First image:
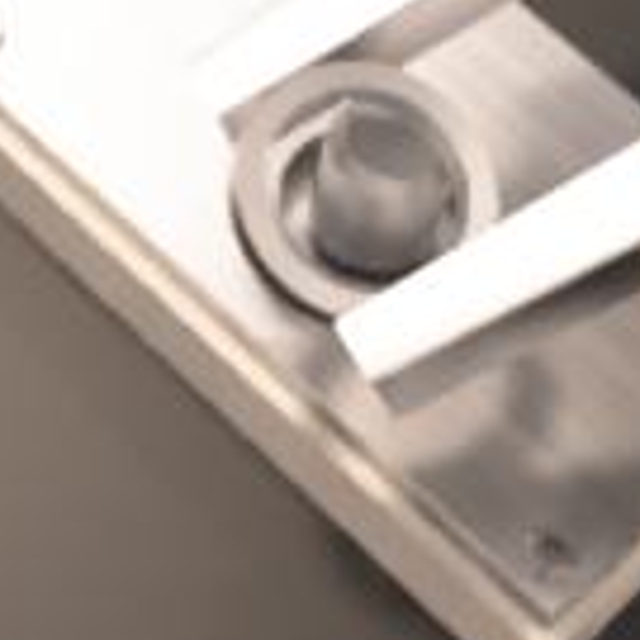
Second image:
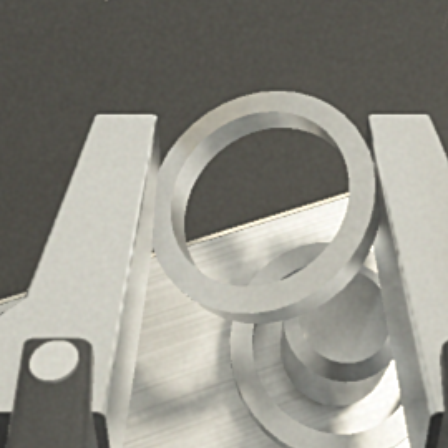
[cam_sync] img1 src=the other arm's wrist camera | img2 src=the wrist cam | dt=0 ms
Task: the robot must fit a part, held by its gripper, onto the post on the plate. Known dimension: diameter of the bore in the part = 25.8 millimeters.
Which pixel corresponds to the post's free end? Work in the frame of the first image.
x=396, y=137
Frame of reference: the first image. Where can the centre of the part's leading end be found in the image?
x=355, y=201
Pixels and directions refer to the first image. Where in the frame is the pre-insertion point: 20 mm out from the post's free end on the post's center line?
x=426, y=39
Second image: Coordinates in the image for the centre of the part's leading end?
x=268, y=207
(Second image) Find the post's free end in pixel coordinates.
x=344, y=314
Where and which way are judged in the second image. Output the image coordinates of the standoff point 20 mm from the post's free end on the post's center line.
x=360, y=263
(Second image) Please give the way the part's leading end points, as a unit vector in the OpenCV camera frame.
[0.32, 0.55, 0.77]
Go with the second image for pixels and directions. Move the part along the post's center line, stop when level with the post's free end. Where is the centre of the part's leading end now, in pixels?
x=267, y=226
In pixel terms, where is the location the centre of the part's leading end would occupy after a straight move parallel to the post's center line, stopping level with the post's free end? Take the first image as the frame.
x=346, y=233
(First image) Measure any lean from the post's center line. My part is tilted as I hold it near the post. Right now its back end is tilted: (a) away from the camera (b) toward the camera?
b
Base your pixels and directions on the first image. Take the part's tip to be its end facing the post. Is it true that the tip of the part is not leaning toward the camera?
Yes
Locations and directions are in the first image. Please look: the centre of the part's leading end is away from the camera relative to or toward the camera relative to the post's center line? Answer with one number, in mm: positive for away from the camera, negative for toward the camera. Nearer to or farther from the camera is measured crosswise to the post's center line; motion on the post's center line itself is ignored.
-16.6
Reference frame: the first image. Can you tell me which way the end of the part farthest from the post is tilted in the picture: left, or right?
Right
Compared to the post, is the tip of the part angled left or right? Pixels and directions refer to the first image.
Left.
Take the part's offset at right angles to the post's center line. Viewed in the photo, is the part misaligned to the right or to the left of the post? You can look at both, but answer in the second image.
Left
